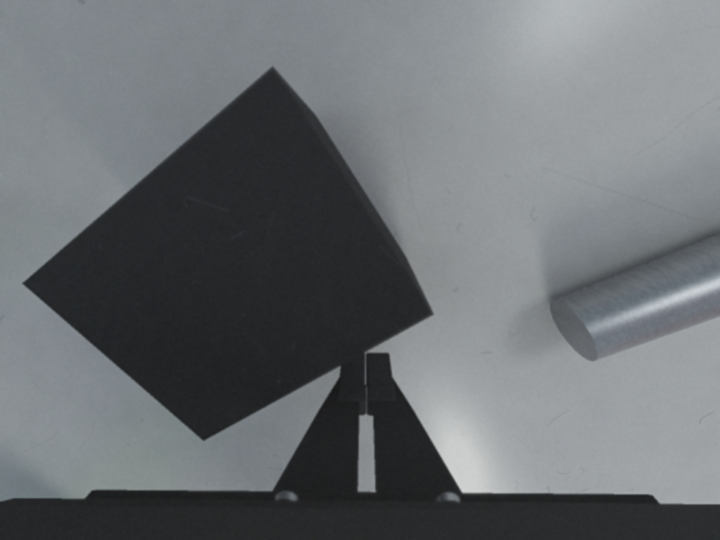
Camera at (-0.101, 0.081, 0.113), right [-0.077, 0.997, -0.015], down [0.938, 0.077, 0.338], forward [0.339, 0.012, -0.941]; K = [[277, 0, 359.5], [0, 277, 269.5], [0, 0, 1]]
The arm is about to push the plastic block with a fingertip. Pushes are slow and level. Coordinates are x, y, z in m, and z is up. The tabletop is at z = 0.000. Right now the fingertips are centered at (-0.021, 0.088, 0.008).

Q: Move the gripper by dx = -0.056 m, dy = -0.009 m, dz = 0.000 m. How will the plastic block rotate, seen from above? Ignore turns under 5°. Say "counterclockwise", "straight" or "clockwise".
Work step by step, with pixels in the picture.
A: The push goes from (365, 359) to (354, 237).
In the picture, it goes mostly up.
The center of mass is at (263, 266). Projected to the push's height, it's at (278, 252).
The push's line passes right of the center of mass.
Pushing up, right of the center of mass, turns it counterclockwise.
Answer: counterclockwise

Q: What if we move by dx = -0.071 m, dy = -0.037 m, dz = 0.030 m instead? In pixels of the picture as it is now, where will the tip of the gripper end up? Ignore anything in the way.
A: (248, 199)
